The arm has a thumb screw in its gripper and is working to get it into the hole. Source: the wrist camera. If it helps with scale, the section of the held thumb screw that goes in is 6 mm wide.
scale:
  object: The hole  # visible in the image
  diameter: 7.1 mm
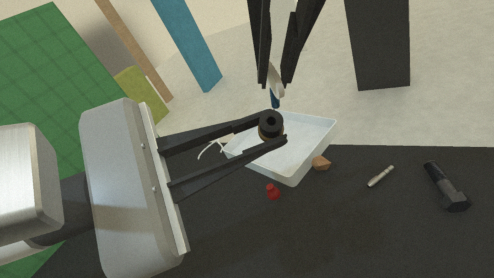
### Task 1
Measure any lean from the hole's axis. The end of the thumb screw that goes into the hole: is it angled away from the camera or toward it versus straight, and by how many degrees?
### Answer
Toward the camera, 7°

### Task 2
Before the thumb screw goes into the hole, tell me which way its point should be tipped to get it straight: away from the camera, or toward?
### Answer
Away

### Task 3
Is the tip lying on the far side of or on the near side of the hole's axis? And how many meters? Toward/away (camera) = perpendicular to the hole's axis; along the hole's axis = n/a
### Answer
Far side, 0.004 m

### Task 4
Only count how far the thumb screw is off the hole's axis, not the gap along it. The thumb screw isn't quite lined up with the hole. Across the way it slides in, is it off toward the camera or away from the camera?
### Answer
away

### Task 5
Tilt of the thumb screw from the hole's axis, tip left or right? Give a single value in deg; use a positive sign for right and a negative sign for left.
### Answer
6

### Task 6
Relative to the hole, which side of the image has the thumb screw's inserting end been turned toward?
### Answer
Right

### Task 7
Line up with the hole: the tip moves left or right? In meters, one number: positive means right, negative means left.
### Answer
-0.002

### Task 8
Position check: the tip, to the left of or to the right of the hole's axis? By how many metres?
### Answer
Right, 0.002 m

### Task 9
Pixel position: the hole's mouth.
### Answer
[271, 120]

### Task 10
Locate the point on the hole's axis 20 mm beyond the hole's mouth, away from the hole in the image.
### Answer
[272, 108]

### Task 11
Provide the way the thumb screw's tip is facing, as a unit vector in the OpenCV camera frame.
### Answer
[0.16, 0.44, 0.88]

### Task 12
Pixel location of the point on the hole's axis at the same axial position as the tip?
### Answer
[271, 111]

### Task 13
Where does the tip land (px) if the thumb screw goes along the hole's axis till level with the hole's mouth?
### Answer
[274, 115]
